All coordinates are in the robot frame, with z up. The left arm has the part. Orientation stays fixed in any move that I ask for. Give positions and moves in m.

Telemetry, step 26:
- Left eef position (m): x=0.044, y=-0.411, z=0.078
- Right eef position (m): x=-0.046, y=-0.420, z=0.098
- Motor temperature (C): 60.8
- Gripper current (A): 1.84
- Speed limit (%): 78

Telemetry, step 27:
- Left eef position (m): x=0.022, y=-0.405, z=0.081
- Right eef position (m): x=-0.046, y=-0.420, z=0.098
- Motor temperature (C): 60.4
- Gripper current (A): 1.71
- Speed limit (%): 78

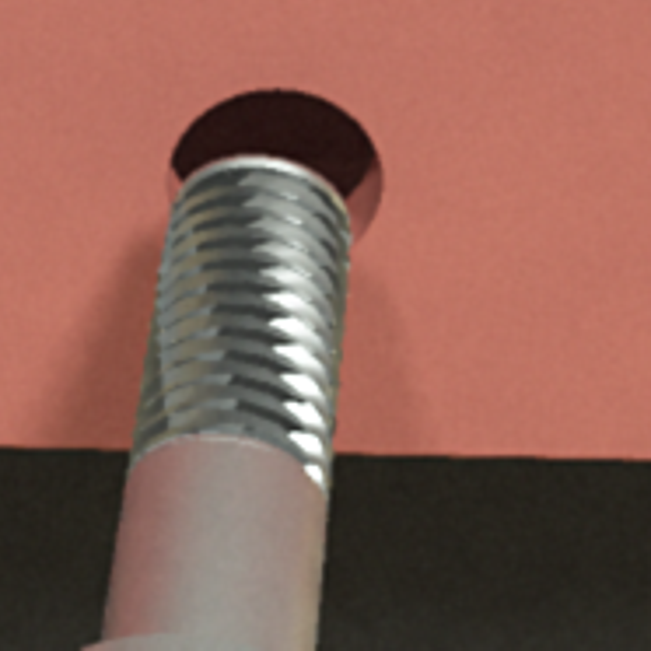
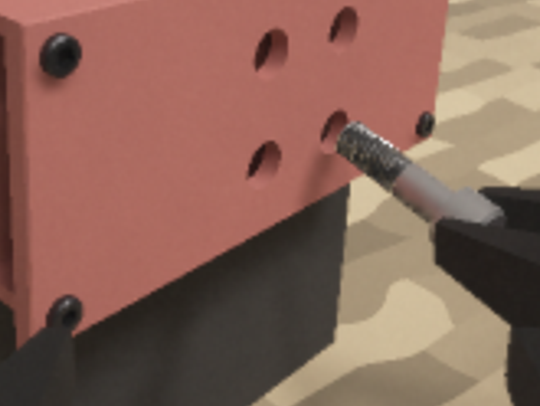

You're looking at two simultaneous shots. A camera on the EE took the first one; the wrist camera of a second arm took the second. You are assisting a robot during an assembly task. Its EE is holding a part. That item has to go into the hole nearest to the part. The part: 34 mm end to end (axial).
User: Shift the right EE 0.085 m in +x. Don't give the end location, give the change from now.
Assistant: x=0.085, y=0.000, z=0.000

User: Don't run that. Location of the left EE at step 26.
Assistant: x=0.044, y=-0.411, z=0.078
